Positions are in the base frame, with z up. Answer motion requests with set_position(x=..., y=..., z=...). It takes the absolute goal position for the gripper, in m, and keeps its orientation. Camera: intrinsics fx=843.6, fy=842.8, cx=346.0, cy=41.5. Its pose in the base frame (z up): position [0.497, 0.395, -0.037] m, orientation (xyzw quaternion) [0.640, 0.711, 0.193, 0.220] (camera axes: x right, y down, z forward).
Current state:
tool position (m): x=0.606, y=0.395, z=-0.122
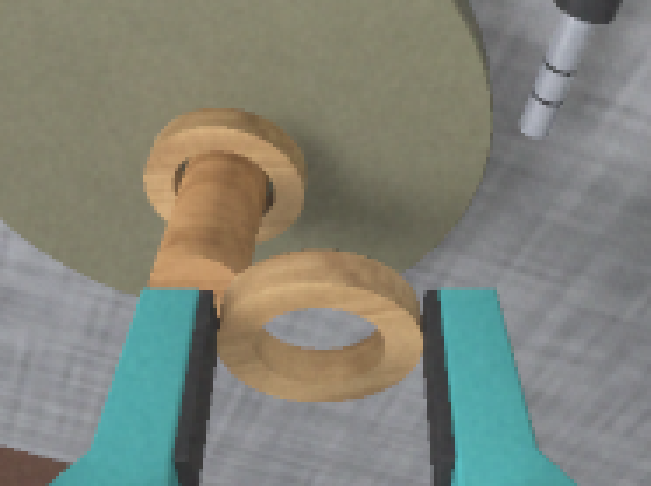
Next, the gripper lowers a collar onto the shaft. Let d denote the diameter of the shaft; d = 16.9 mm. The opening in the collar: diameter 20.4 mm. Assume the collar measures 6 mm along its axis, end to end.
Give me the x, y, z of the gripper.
x=0.606, y=0.395, z=-0.122
